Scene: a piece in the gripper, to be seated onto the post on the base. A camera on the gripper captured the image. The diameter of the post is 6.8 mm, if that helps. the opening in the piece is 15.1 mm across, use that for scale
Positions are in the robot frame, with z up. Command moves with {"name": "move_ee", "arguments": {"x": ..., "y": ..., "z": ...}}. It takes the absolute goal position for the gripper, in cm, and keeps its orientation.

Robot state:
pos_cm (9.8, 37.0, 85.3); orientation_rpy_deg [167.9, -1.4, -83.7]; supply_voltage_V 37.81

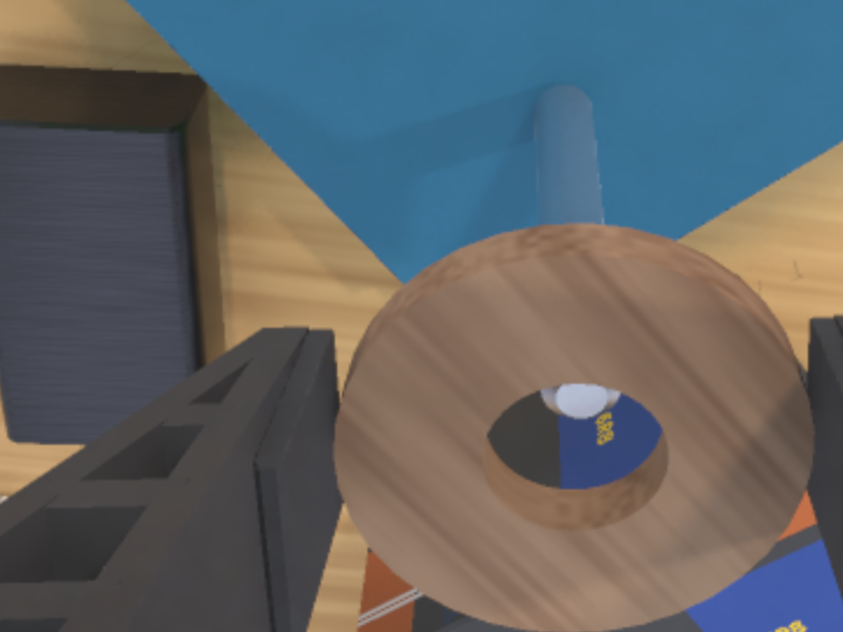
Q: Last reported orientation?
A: [167.9, -1.4, -83.7]
